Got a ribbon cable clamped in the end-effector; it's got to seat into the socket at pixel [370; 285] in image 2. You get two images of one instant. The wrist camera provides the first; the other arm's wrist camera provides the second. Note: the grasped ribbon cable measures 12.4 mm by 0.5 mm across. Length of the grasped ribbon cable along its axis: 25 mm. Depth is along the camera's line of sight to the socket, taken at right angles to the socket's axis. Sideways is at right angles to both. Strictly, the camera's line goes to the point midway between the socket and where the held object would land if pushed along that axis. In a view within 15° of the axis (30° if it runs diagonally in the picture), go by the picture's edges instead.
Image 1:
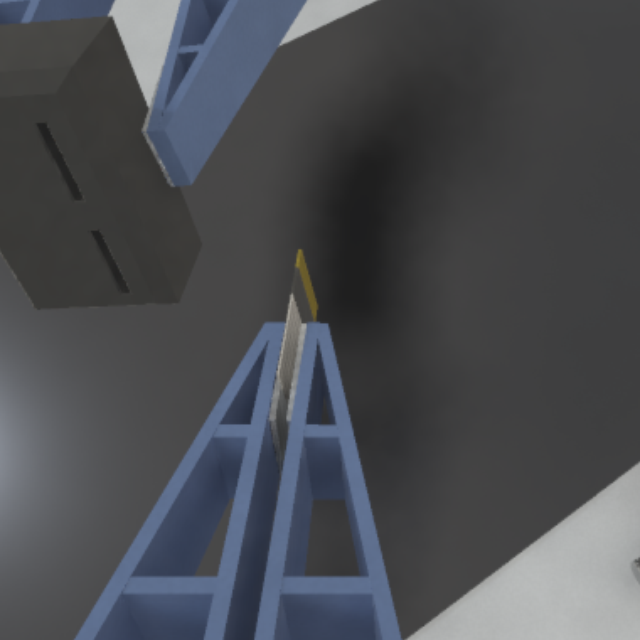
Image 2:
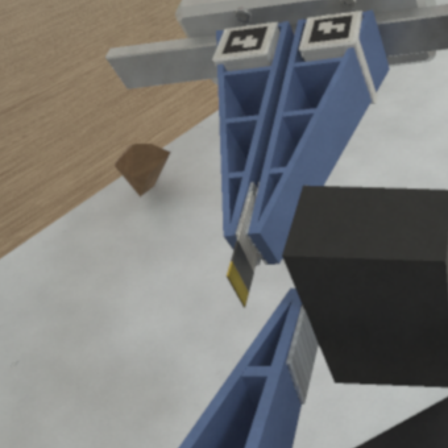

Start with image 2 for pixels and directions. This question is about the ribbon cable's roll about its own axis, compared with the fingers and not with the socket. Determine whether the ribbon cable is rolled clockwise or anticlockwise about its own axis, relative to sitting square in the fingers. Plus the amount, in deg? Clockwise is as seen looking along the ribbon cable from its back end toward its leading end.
anticlockwise, 7°
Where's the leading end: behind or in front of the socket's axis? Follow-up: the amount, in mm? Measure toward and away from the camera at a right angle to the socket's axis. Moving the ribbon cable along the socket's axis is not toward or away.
behind, 15.7 mm
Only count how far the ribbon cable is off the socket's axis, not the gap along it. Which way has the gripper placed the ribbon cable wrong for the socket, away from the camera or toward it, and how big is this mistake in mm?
Away from the camera, 15.7 mm.
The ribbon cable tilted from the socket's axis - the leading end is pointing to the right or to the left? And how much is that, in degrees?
right, 3°
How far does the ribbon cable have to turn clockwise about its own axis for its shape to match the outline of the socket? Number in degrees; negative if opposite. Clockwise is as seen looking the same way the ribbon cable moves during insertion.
0
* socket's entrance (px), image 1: (110, 263)
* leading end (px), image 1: (308, 278)
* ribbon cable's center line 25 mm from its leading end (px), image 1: (288, 403)
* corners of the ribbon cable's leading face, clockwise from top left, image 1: (298, 249), (301, 249), (317, 305), (314, 306)
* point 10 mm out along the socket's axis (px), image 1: (87, 308)
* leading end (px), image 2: (236, 292)
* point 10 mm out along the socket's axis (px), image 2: (376, 249)
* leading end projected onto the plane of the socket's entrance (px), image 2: (235, 293)
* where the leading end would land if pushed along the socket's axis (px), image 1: (308, 277)
